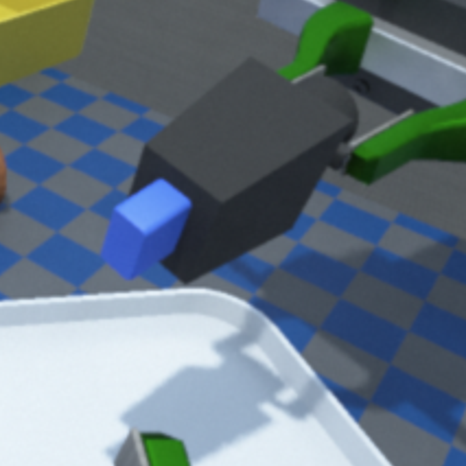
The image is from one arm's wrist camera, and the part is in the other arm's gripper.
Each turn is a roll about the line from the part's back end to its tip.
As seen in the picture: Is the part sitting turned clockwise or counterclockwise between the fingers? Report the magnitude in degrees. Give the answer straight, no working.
Clockwise, 9°

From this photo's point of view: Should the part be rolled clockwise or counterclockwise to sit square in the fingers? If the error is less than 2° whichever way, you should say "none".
Counterclockwise
